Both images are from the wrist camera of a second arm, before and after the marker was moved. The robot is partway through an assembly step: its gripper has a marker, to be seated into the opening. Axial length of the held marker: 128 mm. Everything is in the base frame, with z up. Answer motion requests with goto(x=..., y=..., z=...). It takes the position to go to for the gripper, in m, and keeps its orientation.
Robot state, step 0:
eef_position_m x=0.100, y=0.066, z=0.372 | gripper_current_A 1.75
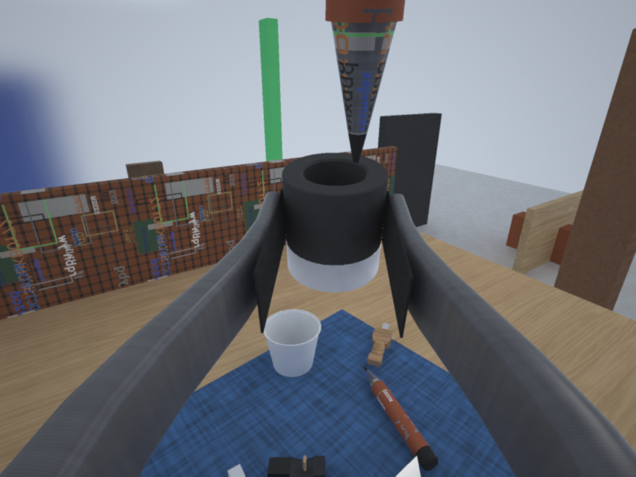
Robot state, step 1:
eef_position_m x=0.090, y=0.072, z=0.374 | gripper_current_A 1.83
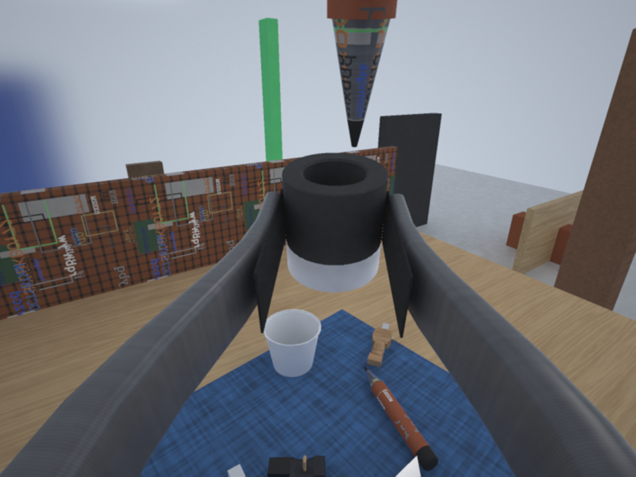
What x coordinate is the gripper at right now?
0.090
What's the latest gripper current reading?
1.83 A
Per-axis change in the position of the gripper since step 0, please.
x=-0.010, y=0.006, z=0.002
